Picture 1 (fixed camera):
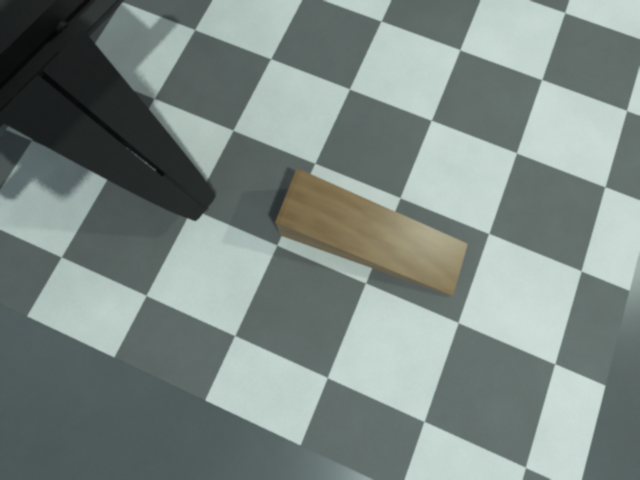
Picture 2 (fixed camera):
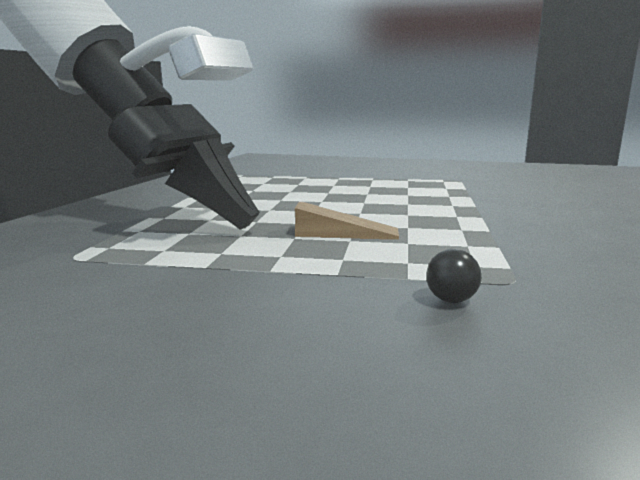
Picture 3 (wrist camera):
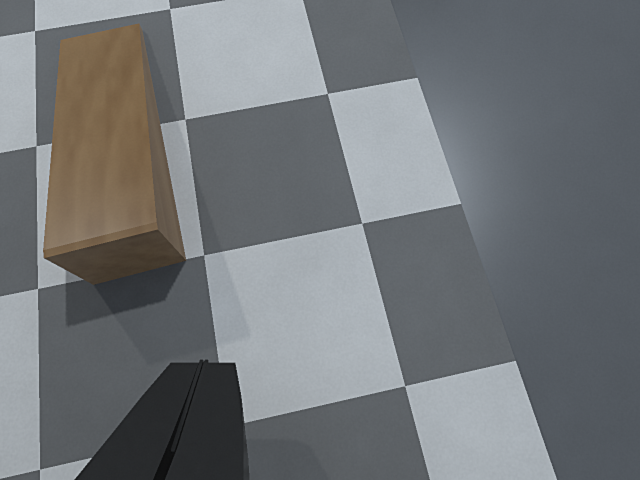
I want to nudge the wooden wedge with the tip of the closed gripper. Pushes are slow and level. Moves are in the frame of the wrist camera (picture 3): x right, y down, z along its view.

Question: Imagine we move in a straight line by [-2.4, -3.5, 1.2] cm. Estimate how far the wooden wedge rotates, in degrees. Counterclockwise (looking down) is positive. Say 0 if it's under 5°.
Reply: 0

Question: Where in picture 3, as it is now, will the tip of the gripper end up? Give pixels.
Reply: [129, 239]
